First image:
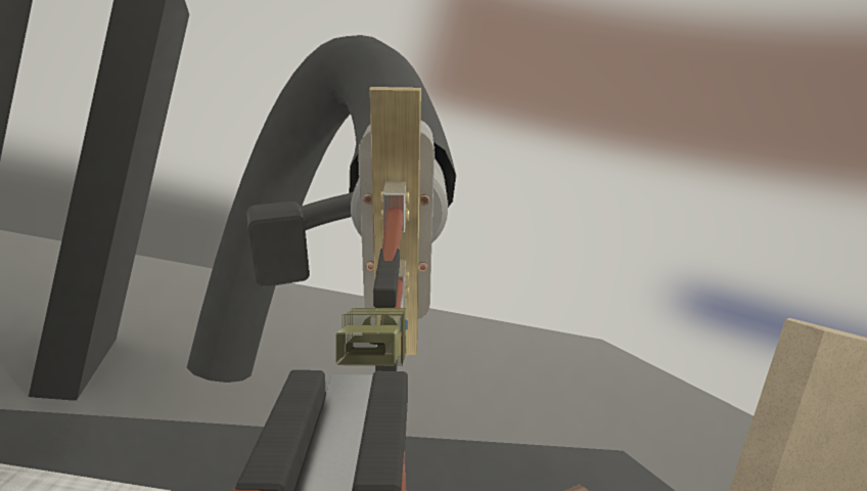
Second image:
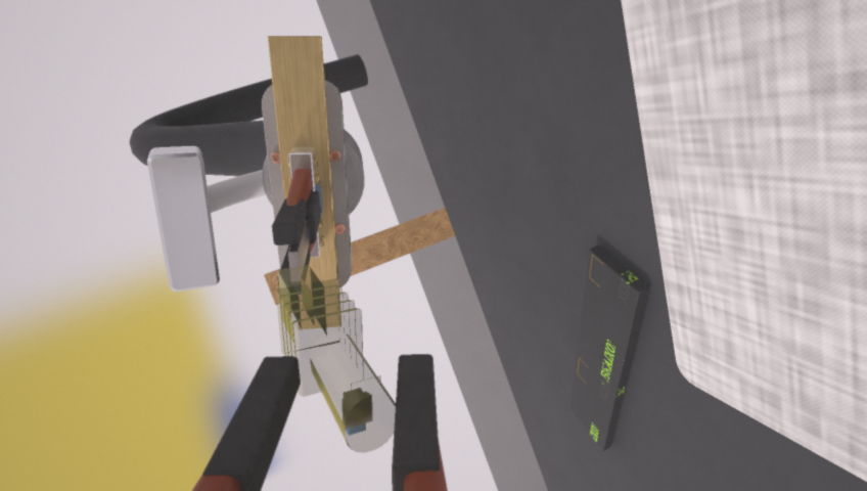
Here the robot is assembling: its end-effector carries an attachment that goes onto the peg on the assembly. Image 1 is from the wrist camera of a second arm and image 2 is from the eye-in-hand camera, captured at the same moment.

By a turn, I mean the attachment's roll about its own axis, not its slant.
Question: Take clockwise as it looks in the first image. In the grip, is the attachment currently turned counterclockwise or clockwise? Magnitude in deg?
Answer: 2 degrees counterclockwise

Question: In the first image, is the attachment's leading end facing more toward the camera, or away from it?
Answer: Toward
